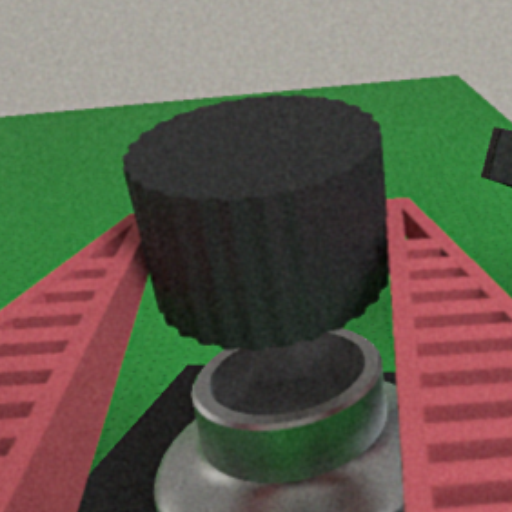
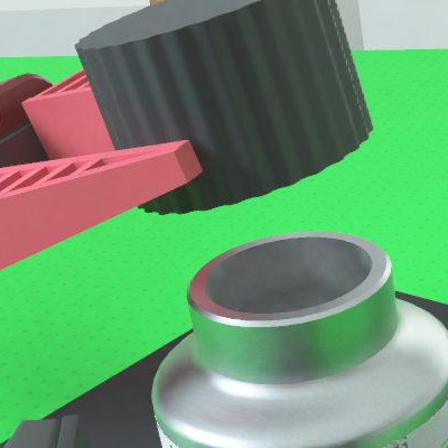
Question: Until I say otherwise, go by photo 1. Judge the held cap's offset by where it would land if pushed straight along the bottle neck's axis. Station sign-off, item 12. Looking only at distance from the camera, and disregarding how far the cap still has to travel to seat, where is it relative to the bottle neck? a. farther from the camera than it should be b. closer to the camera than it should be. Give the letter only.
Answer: b
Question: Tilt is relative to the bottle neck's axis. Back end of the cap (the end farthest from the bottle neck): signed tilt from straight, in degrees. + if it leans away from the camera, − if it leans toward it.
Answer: -10°
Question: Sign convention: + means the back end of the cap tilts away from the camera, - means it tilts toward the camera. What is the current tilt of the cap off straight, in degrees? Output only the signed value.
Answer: -10
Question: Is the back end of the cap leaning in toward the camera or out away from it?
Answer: toward
